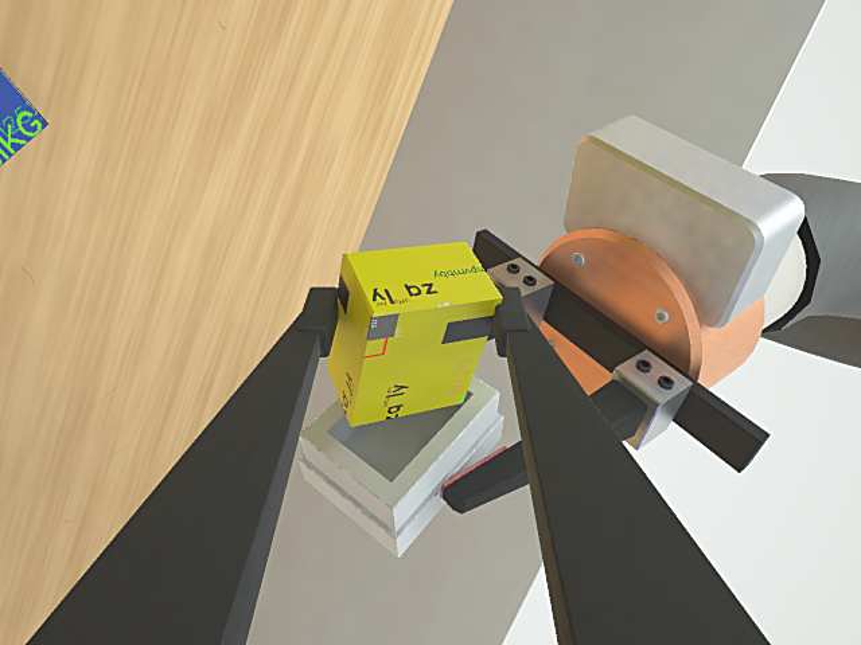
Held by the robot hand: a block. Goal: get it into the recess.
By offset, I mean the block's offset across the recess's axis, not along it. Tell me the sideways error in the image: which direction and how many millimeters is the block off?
Left, 1.1 mm
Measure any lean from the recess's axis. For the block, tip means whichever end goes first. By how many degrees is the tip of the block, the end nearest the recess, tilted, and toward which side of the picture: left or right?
13° to the left
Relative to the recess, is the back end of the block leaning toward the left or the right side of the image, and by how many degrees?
Toward the right side, 13 degrees
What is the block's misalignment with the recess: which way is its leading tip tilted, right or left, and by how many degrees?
Left, 13 degrees
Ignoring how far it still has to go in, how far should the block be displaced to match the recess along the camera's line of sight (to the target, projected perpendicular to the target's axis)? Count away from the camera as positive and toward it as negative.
-4.2 mm
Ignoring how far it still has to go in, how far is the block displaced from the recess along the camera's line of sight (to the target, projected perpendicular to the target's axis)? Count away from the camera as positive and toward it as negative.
+4.2 mm
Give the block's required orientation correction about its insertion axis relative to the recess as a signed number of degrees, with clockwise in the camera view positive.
-28°
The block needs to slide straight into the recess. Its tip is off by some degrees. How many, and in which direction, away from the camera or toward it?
4 degrees, toward the camera.
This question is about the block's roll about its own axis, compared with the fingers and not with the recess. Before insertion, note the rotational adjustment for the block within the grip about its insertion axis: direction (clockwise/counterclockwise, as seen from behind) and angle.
Clockwise, 23°
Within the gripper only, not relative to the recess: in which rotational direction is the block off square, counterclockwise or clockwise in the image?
Counterclockwise
